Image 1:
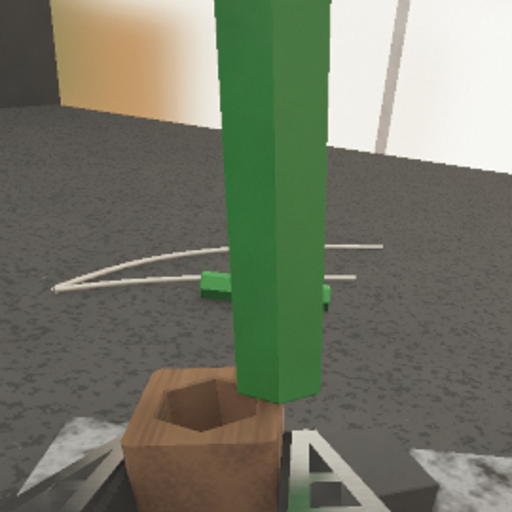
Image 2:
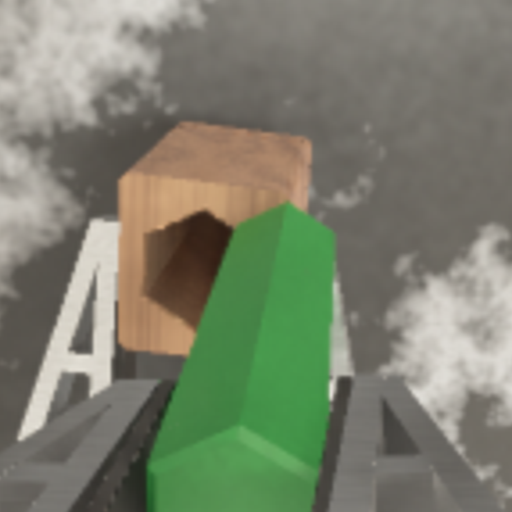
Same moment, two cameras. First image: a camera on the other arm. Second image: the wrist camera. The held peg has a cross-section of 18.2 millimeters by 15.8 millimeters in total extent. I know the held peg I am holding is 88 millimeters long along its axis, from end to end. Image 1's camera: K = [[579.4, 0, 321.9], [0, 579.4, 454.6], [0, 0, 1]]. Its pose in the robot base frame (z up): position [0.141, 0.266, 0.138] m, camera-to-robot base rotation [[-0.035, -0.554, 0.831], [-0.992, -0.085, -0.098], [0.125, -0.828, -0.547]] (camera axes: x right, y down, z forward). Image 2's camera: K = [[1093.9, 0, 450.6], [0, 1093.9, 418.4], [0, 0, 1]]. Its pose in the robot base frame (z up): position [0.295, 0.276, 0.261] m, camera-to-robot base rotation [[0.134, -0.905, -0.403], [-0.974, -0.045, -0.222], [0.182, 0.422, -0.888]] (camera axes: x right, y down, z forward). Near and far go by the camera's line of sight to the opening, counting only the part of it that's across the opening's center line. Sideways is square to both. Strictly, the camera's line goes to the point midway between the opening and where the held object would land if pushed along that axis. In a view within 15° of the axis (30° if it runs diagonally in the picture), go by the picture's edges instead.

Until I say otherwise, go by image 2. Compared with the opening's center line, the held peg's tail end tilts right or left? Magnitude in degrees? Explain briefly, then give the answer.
Tip at x=285, y=254
50 mm back along its center line: x=263, y=366
If it were straight, that would be at x=246, y=369
The difference has a component of 14.2 px right
At about 8.33 px/mm, that's 14.2 / 8.33 = 1.7 mm
Its tail end leans asin(1.7 / 50) = 2° that way, so its tip points left
Answer: right, 2 deg
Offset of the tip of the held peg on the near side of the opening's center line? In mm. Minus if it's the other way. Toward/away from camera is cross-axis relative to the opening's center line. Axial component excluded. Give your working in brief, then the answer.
Image 2: tip at x=285, y=254, opening at x=202, y=272
Image 1: tip at x=279, y=385, opening at x=209, y=401
Let g be the gap along the axis, d the offset away from image 2's camera, and s the offset to the right in image 2
s ≈ 10.9 mm
In image 2 it looks -9.1 mm out along the axis: 0.34 g + 0.94 d - 0.08 s = -9.1
In image 1 it looks 1.5 mm out along the axis: 0.88 g - 0.41 d - 0.24 s = 1.5
Solving: g = 0.5 mm, d = -8.9 mm
Answer: 8.9
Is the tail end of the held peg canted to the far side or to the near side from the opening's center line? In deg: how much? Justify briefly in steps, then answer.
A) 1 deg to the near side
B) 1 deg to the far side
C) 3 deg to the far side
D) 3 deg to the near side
Tip at x=285, y=254
50 mm back along its center line: x=263, y=366
If it were straight, that would be at x=246, y=369
The difference has a component of 10.1 px to the near side
At about 7.55 px/mm, that's 10.1 / 7.55 = 1.3 mm
Its tail end leans asin(1.3 / 50) = 1° that way, so its tip points to the far side
Answer: A
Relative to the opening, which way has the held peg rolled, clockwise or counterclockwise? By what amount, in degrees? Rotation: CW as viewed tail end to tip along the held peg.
counterclockwise, 1 deg
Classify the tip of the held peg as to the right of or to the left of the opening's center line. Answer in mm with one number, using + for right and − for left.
10.9
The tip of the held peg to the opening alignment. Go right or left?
left
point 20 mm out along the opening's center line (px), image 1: x=194, y=298
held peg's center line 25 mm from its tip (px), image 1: x=277, y=255
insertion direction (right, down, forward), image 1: [0.01, 0.83, 0.56]
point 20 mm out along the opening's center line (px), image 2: x=180, y=312
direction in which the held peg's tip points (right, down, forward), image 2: [-0.09, -0.41, 0.91]
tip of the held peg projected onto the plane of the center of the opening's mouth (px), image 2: x=285, y=253
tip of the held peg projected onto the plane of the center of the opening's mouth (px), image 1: x=279, y=387
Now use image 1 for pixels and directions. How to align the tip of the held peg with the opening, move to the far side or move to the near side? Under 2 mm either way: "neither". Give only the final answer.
near side
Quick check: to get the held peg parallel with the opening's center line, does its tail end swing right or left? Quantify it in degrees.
left, 2 deg
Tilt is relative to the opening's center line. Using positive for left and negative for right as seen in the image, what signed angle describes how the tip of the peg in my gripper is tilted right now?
2°
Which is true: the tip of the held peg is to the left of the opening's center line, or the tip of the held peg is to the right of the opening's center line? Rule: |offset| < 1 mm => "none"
right
